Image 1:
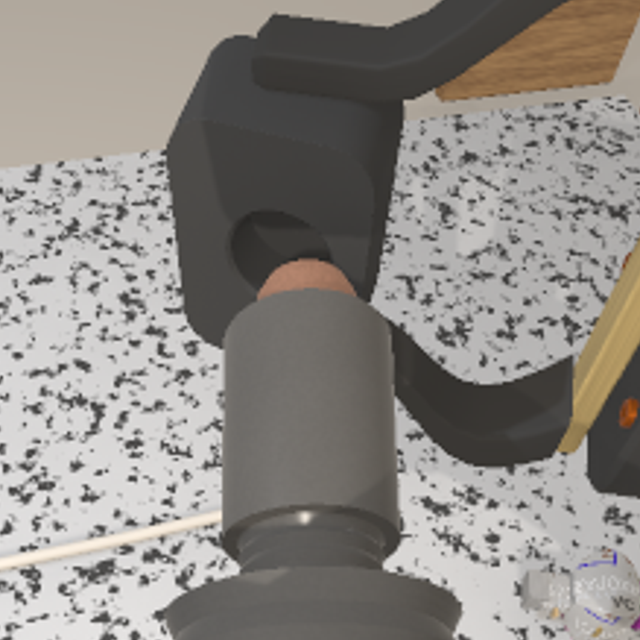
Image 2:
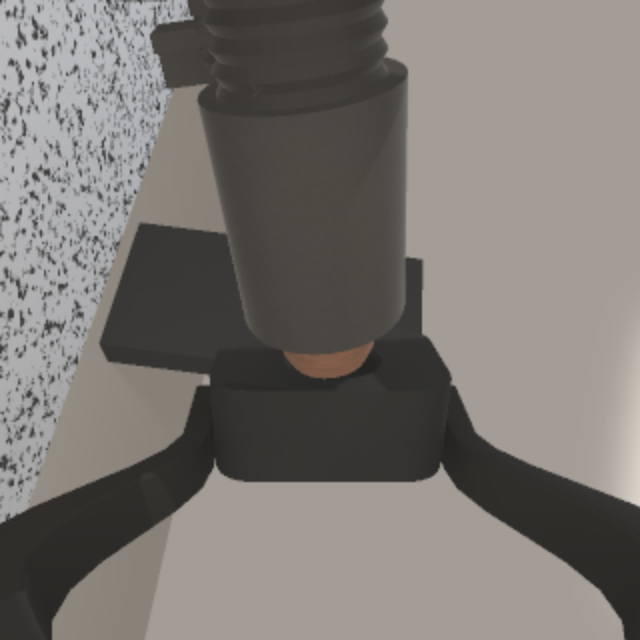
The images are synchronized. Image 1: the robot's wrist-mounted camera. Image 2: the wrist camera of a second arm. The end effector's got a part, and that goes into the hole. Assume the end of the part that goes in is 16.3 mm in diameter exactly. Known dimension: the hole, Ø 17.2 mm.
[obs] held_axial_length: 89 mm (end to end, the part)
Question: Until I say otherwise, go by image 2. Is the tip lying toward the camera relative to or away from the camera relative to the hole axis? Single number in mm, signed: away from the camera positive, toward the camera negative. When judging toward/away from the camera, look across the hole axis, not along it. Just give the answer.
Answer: -5.5
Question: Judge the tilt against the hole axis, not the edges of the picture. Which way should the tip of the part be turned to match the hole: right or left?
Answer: Left
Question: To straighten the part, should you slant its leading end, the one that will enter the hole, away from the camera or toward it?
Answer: toward
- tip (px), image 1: (306, 290)
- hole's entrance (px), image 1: (280, 262)
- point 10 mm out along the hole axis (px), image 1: (262, 308)
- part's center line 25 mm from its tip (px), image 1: (308, 428)
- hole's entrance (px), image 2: (333, 359)
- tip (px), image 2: (328, 353)
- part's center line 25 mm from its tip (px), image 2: (315, 224)
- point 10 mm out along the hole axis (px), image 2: (334, 308)
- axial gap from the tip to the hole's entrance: 3.3 mm
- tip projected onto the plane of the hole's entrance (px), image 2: (328, 370)
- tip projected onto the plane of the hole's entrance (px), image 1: (311, 276)
